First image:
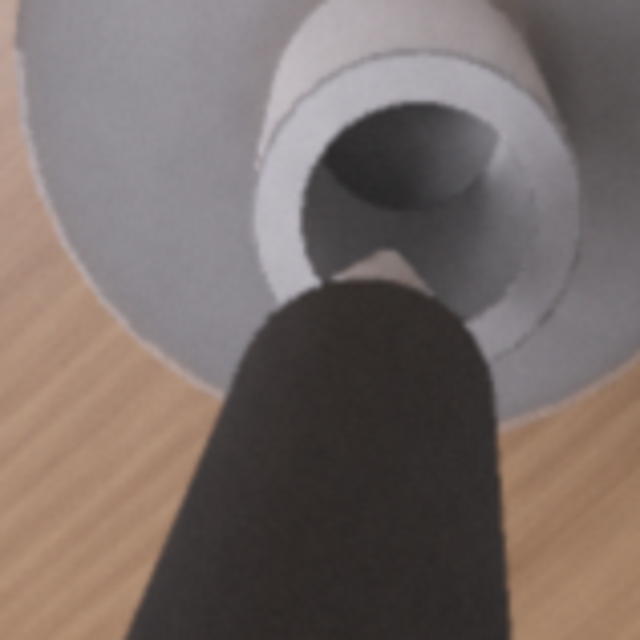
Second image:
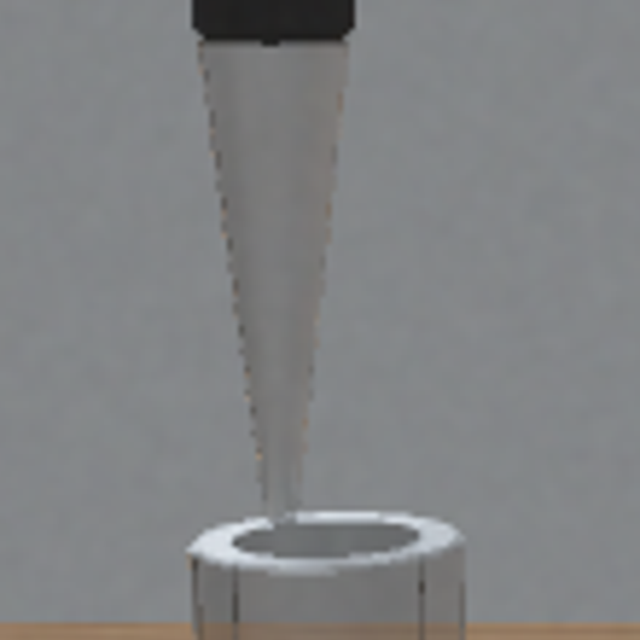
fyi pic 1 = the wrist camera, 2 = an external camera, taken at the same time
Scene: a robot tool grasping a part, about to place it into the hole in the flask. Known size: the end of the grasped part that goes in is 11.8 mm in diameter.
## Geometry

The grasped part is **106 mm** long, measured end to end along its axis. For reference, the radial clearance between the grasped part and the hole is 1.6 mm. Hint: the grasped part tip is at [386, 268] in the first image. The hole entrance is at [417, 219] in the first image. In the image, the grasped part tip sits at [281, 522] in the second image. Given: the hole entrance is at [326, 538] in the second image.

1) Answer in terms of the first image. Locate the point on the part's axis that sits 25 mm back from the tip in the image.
[373, 349]
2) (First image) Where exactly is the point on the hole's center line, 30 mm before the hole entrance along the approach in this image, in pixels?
[431, 344]
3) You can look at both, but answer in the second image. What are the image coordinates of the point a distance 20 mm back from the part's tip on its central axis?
[277, 267]
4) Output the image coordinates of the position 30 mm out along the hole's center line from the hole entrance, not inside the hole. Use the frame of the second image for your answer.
[310, 159]
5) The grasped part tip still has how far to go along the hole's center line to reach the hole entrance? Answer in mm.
1.5 mm
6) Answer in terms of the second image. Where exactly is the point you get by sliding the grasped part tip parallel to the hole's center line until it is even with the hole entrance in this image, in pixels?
[282, 540]
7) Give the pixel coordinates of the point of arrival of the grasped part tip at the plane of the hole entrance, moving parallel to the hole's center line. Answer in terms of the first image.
[386, 263]
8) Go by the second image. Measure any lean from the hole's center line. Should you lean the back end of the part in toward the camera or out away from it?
toward
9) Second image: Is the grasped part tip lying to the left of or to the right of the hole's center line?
Left
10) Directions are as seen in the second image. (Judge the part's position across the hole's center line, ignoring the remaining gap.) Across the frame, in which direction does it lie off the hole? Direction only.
left
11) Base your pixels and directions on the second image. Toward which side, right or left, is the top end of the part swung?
right
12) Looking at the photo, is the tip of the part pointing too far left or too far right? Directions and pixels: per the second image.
It's pointing too far left.
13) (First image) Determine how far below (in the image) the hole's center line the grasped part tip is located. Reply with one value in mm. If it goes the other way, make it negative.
+2.8
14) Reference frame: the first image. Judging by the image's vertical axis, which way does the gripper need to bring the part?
Up
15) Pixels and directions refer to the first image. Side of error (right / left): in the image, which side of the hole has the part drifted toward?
Left
